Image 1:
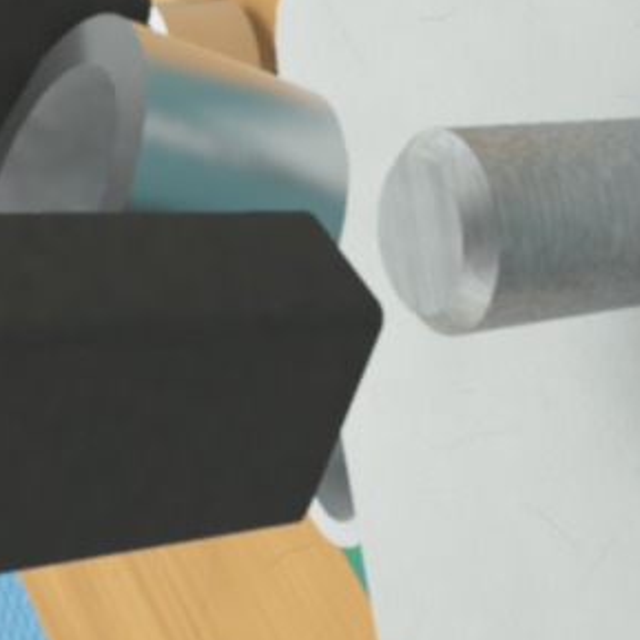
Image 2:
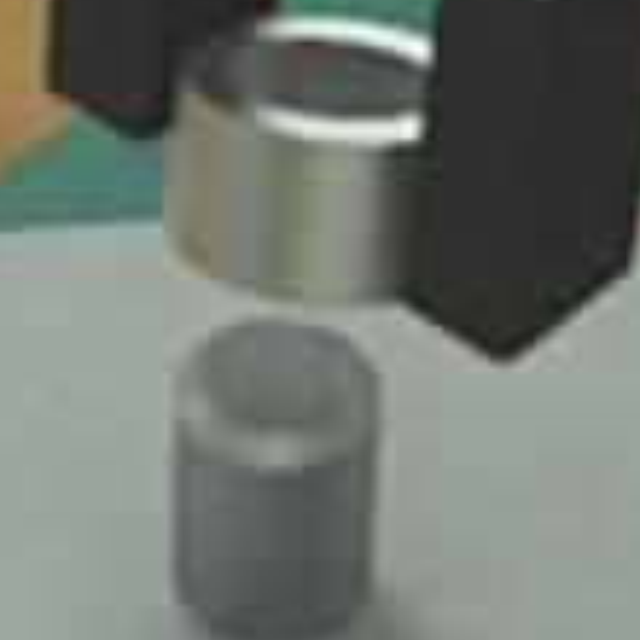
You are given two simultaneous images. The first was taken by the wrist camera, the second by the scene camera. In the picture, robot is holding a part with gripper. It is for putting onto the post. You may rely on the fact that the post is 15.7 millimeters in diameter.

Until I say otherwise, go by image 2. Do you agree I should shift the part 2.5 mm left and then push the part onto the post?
No. Tilt the part's tail end 4.2° left and 21.1° toward the camera, pivoting on its leading end. Then make that move, and push it straight on.
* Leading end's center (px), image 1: (249, 248)
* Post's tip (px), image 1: (418, 234)
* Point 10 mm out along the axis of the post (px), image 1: (287, 248)
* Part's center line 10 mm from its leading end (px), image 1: (100, 205)
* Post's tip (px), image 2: (278, 376)
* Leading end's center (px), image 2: (316, 244)
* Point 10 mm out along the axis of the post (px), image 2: (280, 283)
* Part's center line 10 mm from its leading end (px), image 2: (330, 119)
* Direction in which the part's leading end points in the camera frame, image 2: [-0.09, 0.91, 0.41]
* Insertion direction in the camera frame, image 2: [0.00, 0.71, 0.71]
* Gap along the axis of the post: 13.8 mm
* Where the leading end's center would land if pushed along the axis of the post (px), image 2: (311, 374)
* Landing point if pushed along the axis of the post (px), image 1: (435, 228)
